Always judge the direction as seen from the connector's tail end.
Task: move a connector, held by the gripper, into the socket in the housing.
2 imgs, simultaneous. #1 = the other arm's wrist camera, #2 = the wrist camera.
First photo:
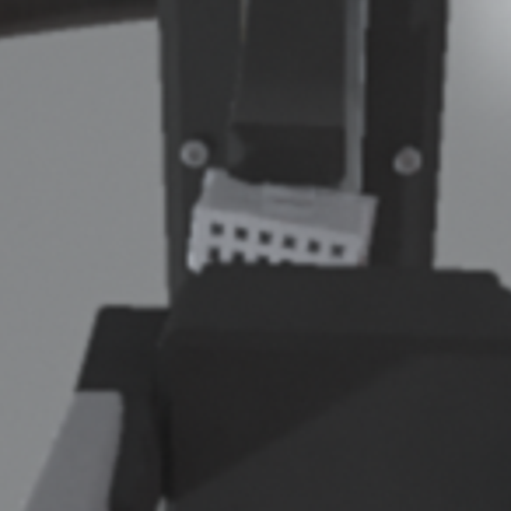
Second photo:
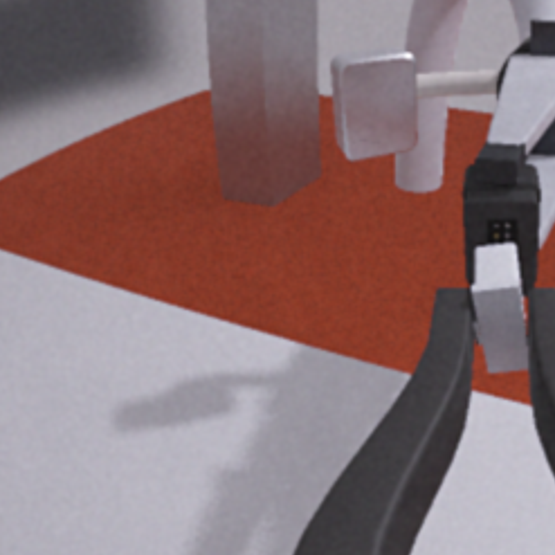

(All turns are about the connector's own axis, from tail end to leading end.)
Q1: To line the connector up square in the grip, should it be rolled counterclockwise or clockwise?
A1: Clockwise
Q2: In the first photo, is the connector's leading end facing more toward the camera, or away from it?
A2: Toward
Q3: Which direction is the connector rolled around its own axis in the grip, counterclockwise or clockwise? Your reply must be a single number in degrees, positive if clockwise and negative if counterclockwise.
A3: -7
